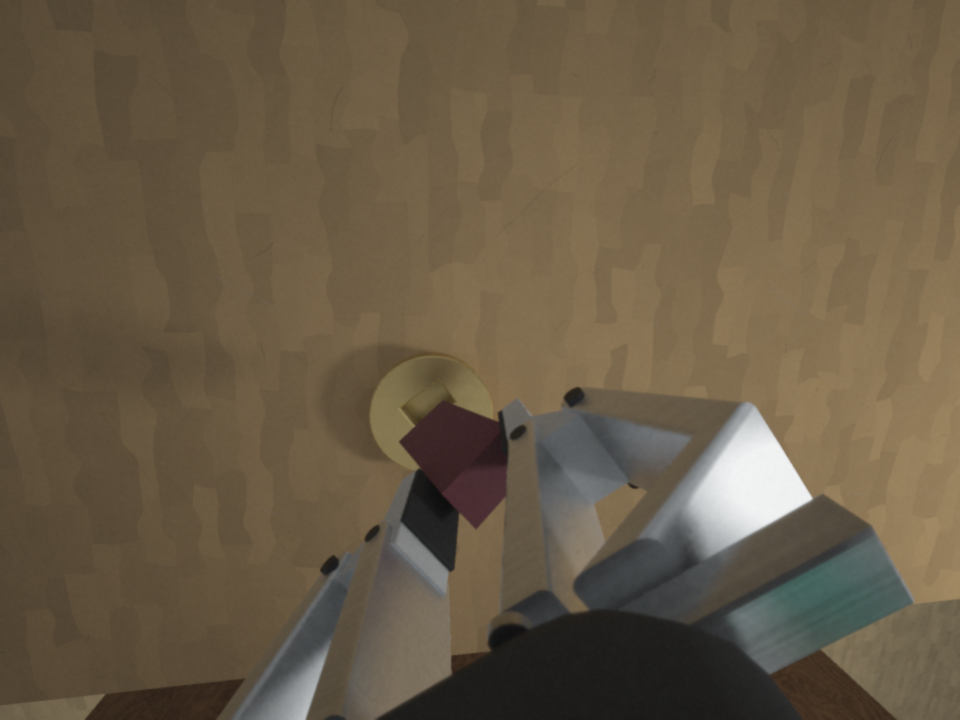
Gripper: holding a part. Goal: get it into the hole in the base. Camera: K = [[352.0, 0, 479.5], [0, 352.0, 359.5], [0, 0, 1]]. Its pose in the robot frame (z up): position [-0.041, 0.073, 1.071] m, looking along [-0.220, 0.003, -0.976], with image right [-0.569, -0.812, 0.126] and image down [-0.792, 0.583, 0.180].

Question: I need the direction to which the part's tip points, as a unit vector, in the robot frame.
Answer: [0.03, 0.32, -0.95]

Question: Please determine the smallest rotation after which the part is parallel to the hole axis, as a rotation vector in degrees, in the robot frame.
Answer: [-19, 2, 0]

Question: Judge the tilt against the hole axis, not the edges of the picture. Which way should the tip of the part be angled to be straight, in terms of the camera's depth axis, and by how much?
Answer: Toward the camera, 10°

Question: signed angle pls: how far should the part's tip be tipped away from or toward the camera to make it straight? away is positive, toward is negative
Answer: -10°

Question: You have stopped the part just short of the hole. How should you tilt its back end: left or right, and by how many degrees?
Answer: Left, 16°

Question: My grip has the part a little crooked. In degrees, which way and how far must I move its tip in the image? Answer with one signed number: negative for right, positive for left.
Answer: -16°

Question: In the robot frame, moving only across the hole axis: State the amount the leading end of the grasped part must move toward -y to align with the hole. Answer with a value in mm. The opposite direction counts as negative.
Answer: -2.4

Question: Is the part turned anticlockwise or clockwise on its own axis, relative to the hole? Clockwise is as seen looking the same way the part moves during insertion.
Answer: anticlockwise

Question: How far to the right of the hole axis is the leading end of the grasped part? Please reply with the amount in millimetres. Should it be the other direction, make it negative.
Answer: 2.7

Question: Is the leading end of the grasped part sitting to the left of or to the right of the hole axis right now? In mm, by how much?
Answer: 2.7 mm right

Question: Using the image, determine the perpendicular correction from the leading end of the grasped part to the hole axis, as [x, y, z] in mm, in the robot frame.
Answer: [1.2, 2.4, 0.0]

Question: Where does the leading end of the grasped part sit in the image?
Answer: x=432, y=432

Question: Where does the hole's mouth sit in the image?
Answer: x=427, y=405

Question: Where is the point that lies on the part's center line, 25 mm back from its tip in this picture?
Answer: x=449, y=445

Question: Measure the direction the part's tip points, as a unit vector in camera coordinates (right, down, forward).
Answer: [-0.40, -0.01, 0.92]

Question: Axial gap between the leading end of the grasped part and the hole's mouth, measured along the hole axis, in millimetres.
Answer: 42.8 mm

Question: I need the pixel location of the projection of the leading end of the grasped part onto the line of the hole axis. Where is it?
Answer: x=426, y=433

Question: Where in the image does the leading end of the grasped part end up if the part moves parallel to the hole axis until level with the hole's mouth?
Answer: x=432, y=404

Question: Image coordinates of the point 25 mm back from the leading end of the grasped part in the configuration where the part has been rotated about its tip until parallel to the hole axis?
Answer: x=431, y=456
